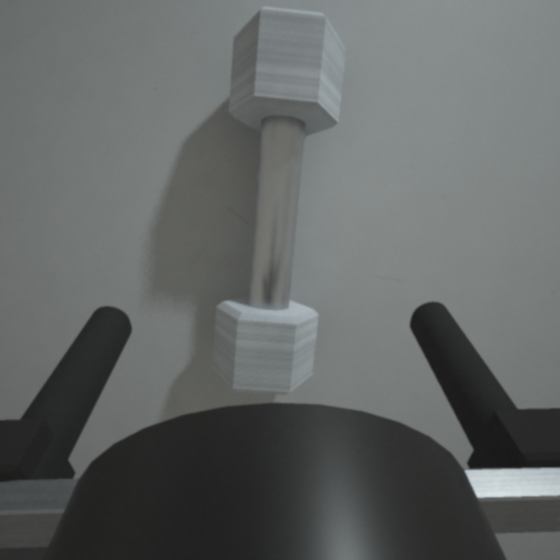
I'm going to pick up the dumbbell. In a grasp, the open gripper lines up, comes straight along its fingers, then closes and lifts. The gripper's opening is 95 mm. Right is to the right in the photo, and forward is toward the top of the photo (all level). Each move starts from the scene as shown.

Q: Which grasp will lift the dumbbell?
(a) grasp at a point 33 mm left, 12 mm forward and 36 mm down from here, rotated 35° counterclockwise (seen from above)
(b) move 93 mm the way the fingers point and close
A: (b)
